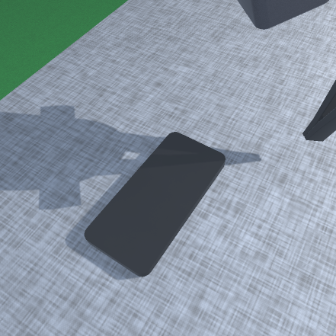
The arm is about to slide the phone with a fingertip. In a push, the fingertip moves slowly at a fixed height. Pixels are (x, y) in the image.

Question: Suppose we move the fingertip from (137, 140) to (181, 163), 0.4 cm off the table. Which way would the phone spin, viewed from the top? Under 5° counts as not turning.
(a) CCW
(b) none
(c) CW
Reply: c

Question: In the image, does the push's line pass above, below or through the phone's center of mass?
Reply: Above it

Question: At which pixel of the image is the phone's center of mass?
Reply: (160, 195)

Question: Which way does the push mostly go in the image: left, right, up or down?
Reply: right
